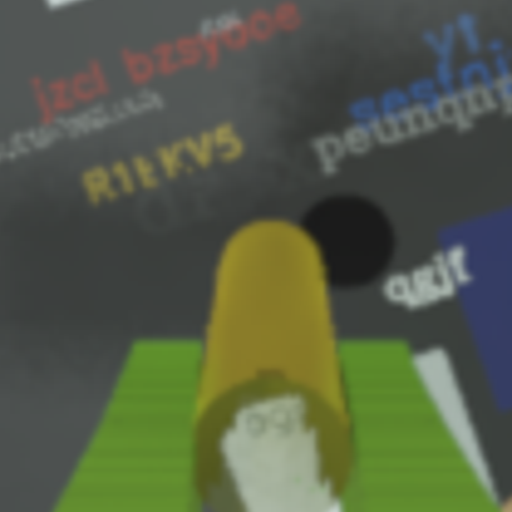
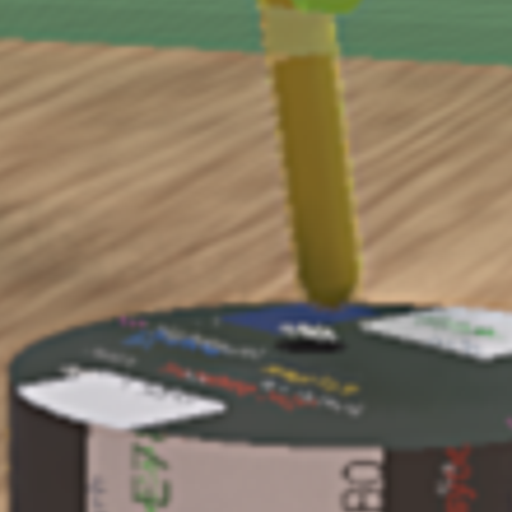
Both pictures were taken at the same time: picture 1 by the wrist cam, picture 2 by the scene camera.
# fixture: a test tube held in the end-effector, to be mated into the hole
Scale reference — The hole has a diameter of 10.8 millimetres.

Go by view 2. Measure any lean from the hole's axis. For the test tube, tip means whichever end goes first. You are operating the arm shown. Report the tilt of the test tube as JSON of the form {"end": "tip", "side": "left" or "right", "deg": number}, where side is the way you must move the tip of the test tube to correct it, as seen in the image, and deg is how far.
{"end": "tip", "side": "left", "deg": 8}

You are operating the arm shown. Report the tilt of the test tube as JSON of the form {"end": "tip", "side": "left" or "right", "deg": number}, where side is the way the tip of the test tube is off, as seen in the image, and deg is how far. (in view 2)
{"end": "tip", "side": "right", "deg": 8}

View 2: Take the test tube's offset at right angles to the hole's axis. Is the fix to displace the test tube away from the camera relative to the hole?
Yes

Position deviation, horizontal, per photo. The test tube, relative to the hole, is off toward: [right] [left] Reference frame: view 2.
Right

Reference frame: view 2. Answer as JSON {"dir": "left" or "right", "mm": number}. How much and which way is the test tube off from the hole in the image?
{"dir": "right", "mm": 3.2}
